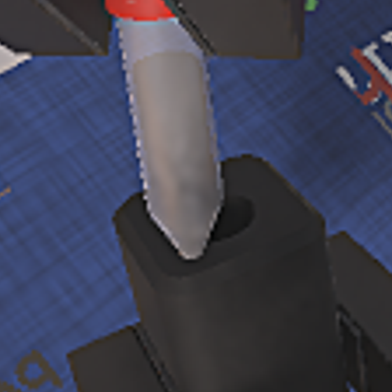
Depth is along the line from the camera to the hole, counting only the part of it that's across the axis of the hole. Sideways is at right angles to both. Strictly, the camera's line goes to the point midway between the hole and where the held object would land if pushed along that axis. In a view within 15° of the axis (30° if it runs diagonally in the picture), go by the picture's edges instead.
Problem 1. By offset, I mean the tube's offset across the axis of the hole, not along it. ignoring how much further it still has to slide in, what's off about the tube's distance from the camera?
it's too close
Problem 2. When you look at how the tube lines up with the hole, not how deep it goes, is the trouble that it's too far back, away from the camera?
No
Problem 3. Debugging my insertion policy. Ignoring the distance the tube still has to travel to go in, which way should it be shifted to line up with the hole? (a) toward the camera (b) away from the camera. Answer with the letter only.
b
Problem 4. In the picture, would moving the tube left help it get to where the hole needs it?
No
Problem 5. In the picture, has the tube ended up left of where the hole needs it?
Yes
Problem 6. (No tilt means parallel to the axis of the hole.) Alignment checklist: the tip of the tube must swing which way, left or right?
right
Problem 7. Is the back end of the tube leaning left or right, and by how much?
Right, 4°
